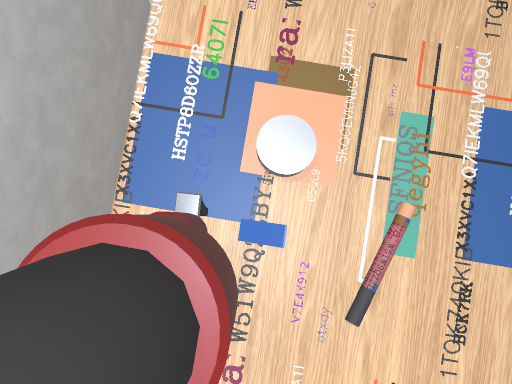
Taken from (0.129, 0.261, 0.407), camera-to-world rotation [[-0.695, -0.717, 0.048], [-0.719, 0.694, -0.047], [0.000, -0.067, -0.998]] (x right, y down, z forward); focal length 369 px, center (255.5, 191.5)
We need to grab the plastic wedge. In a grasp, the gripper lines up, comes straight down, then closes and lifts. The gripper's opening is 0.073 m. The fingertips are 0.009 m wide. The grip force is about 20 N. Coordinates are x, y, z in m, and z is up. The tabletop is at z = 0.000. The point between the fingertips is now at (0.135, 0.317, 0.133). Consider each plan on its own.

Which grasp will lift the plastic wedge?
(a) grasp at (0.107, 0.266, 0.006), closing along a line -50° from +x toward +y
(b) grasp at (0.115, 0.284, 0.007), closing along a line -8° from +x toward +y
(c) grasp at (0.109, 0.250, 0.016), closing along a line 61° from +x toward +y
(a)

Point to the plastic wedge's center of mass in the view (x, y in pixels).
(267, 233)
